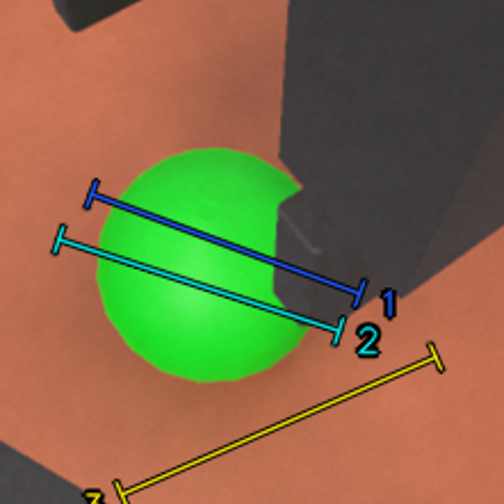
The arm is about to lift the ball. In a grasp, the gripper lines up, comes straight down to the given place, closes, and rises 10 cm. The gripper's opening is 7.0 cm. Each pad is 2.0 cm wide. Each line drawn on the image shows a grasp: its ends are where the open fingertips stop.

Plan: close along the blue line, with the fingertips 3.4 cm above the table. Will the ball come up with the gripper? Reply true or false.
true
